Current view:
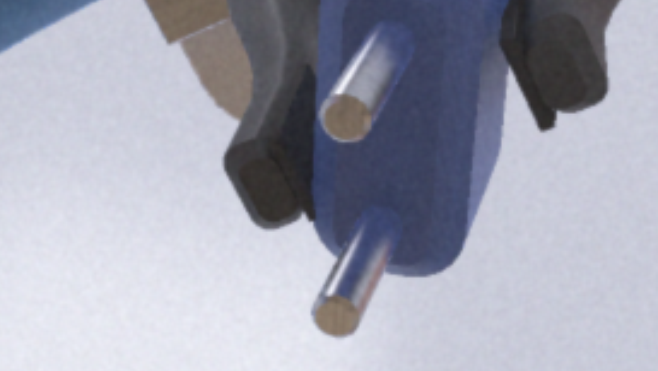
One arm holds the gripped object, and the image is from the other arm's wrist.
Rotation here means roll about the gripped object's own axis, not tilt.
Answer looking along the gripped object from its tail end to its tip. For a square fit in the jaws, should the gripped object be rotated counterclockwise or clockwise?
clockwise
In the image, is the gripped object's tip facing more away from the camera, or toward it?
toward
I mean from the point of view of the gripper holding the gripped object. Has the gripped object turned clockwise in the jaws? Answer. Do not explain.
no
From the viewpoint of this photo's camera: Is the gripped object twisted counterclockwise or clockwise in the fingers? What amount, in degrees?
clockwise, 29.3°
